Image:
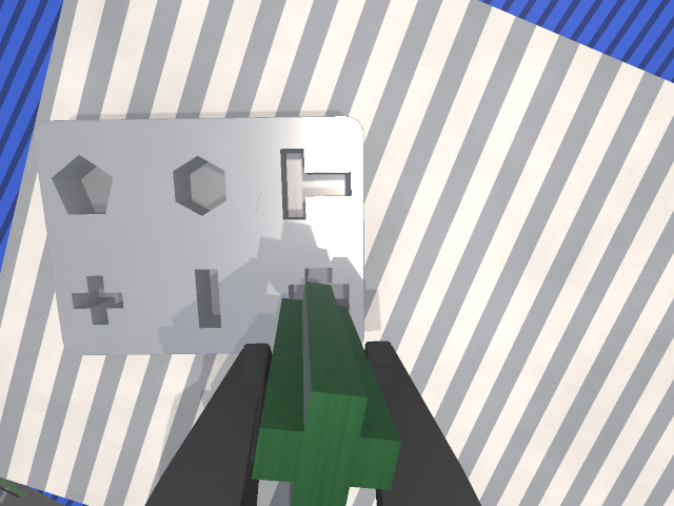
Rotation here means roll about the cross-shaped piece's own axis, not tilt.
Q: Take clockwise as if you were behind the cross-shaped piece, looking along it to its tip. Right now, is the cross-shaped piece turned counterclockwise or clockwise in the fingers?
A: Clockwise
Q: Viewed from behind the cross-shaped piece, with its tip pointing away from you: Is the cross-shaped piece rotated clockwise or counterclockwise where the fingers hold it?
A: Clockwise
